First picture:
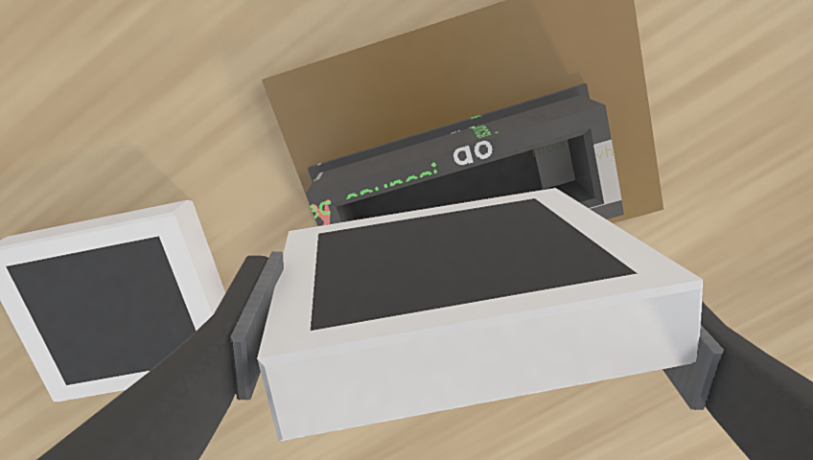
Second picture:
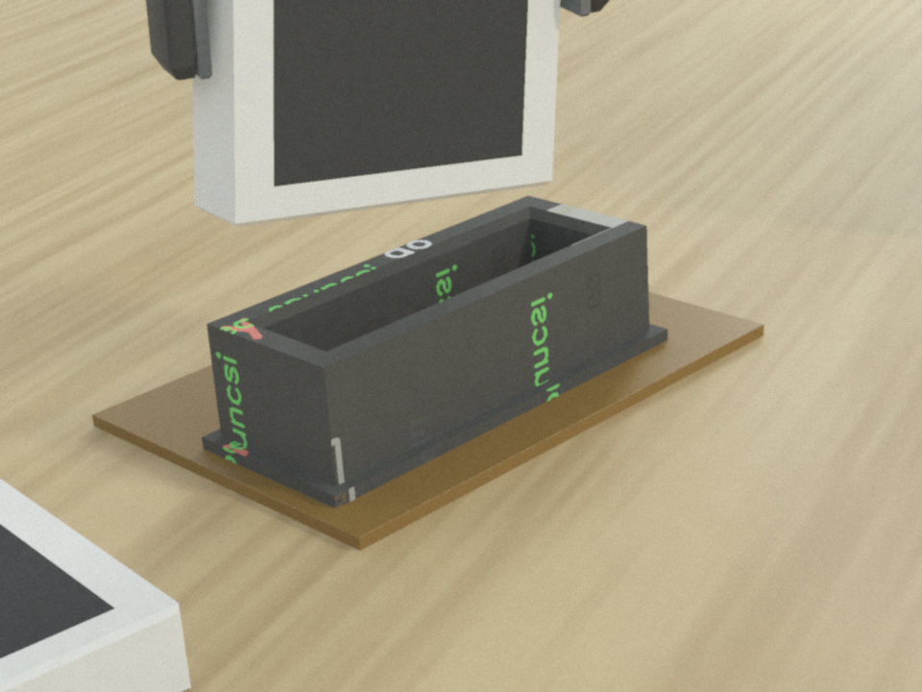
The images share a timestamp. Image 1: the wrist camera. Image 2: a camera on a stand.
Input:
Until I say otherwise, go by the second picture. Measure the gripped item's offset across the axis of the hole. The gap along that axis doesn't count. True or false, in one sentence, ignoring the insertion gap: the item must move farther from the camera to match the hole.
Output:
True, it must move farther from the camera.
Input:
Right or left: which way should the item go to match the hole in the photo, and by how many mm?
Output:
Right, 7.2 mm
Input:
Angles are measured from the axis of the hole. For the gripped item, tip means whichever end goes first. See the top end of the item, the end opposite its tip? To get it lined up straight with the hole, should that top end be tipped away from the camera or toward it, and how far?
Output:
Toward the camera, 5 degrees.
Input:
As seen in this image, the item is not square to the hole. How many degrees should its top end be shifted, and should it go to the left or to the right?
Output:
6 degrees, to the left
